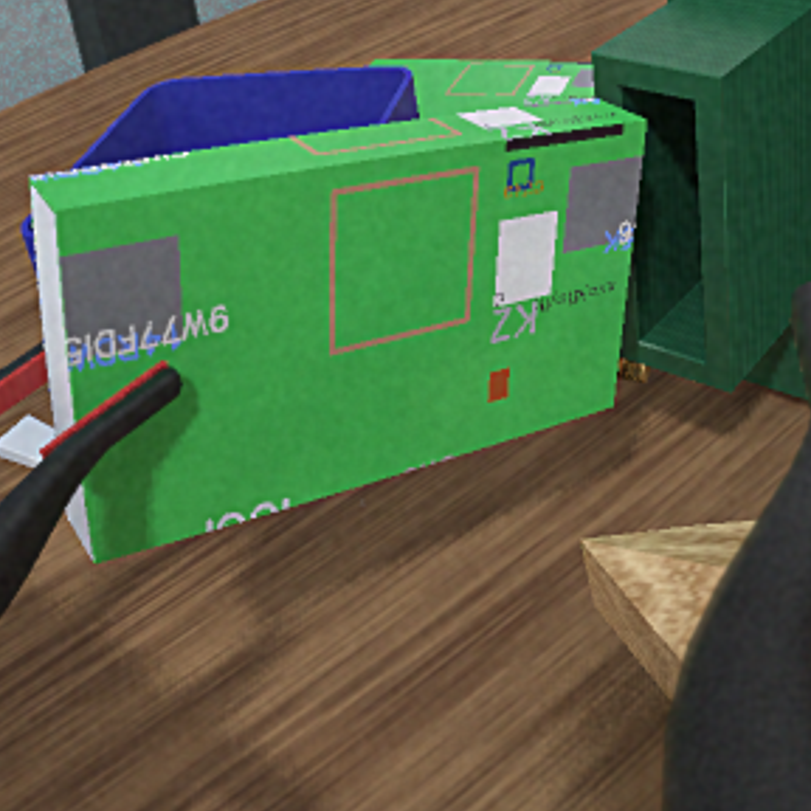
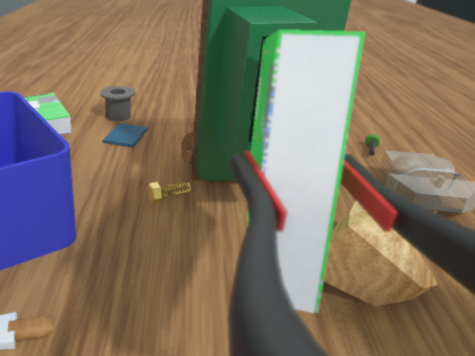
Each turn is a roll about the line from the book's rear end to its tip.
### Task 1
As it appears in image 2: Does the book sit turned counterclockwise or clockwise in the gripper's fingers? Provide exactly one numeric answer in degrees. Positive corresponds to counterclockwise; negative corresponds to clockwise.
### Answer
-2
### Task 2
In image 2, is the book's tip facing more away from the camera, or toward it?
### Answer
Away
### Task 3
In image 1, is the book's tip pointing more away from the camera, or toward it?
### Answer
Away
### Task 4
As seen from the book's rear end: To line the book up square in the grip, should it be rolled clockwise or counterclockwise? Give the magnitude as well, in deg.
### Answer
Counterclockwise, 2 degrees
